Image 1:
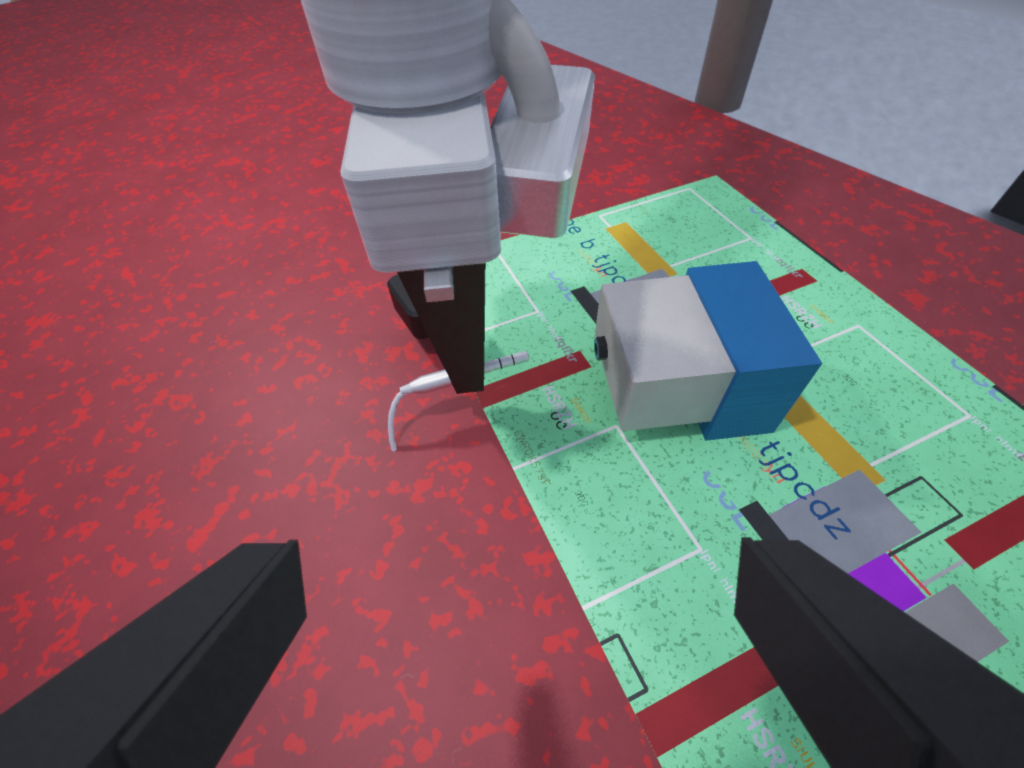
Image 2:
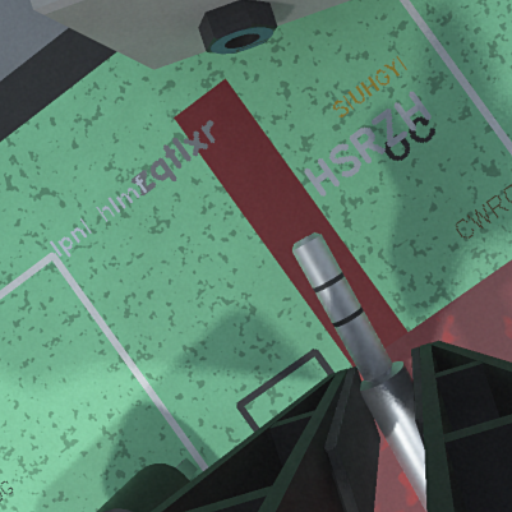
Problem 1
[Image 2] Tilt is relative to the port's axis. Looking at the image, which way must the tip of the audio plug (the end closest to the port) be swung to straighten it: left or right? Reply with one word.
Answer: right
